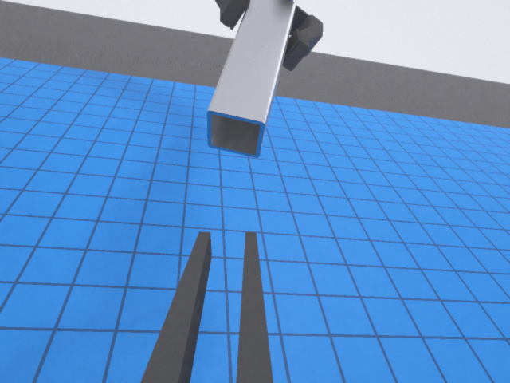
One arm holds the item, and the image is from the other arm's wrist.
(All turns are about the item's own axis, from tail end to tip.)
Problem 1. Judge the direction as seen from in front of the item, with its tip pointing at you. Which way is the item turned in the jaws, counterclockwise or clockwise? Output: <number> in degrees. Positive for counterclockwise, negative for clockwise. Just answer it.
27.5
